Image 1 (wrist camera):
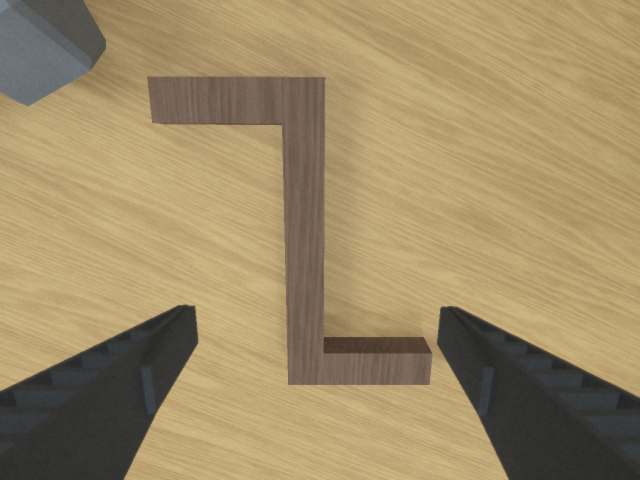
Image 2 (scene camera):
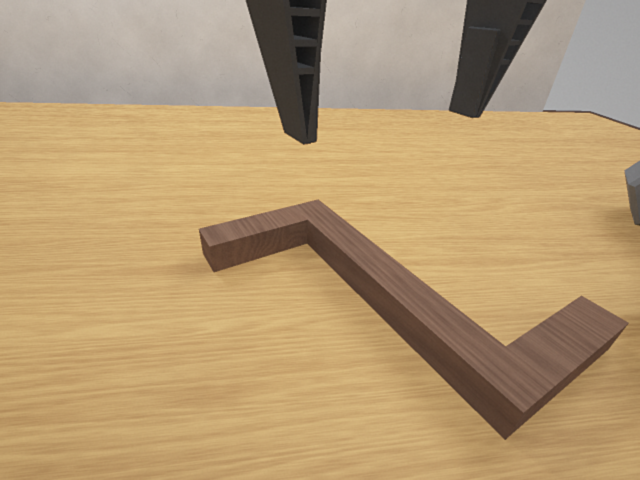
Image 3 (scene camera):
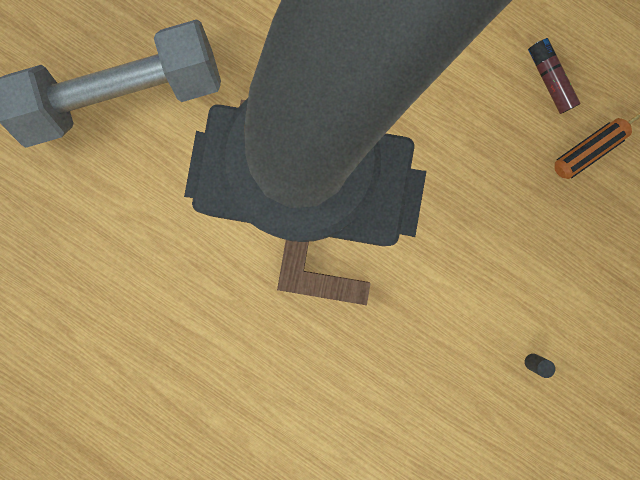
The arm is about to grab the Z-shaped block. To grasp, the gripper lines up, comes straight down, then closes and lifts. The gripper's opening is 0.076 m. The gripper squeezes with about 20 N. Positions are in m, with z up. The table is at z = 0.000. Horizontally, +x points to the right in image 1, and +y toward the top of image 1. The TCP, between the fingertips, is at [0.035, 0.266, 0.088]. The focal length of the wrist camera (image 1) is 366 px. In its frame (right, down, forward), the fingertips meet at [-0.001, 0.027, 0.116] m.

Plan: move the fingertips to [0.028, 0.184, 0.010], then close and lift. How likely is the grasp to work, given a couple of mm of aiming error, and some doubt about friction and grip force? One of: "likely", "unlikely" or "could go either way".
unlikely
